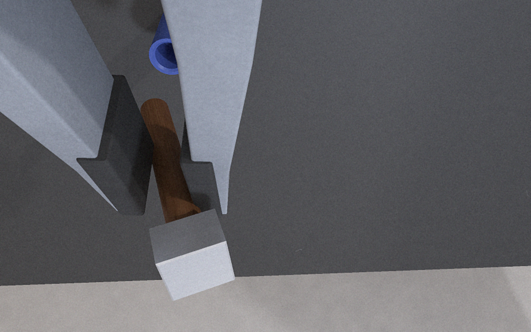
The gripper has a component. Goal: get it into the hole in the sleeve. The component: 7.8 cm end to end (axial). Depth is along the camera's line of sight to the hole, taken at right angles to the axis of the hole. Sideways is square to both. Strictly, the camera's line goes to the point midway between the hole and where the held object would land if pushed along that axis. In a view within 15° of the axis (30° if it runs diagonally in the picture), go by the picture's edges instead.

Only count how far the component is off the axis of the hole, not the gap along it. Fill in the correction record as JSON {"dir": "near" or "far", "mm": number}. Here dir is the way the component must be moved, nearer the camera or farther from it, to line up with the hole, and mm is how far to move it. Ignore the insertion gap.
{"dir": "far", "mm": 1.4}
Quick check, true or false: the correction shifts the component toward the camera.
False
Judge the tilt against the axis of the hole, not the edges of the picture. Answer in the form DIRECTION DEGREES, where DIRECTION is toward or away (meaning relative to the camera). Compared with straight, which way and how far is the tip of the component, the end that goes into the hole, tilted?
away 8
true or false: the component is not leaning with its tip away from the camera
false
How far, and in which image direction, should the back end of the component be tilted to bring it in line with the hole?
16° to the left
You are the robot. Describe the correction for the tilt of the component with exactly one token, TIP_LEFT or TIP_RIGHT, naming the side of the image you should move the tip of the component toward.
TIP_RIGHT
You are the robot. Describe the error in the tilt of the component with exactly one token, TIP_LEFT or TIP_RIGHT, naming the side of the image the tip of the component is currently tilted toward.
TIP_LEFT
